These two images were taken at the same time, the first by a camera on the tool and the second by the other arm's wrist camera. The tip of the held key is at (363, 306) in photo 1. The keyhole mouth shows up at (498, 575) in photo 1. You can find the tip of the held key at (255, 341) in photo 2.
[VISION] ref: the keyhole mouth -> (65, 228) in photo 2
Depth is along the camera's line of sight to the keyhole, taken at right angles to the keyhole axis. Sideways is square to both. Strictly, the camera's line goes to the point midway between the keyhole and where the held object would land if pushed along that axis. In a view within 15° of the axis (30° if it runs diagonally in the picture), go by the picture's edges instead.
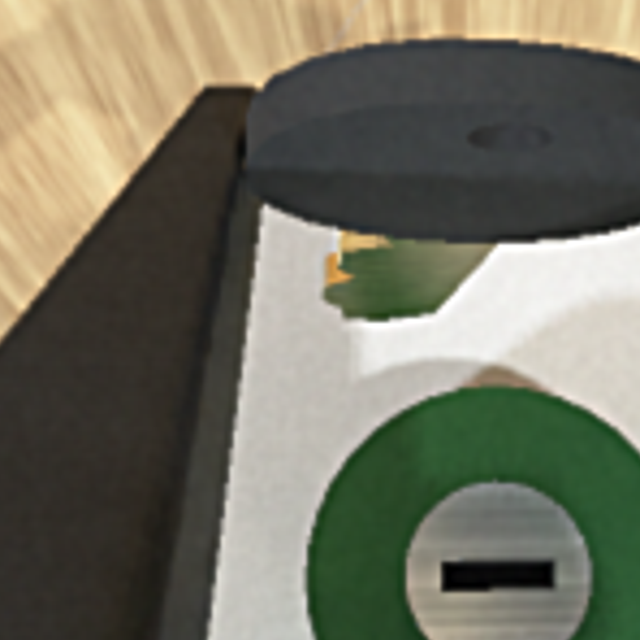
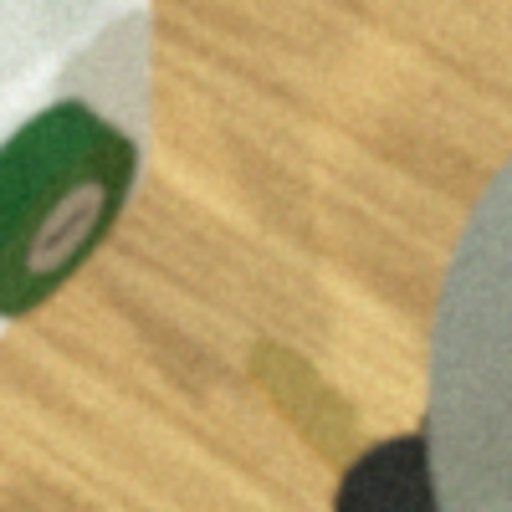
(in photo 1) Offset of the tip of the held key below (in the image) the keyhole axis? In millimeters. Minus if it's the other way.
-14.1

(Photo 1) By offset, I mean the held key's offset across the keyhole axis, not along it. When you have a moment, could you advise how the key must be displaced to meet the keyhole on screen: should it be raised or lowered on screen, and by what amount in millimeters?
Lowered, 14.1 mm
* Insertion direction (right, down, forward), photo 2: [-0.75, -0.49, 0.44]
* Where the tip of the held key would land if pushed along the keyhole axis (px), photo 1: (365, 395)
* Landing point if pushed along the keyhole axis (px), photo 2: (116, 231)
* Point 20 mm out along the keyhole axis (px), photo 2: (176, 316)
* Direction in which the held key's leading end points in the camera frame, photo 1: [-0.23, 0.29, 0.93]

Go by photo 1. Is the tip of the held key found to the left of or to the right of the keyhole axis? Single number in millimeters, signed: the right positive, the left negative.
-10.7

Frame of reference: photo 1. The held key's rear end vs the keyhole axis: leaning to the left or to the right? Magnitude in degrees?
Right, 10 degrees
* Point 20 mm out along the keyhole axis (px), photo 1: (518, 534)

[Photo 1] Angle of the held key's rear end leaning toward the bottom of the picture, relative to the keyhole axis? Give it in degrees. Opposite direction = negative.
3

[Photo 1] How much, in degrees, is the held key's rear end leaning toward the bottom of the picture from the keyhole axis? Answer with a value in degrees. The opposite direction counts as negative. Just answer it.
3
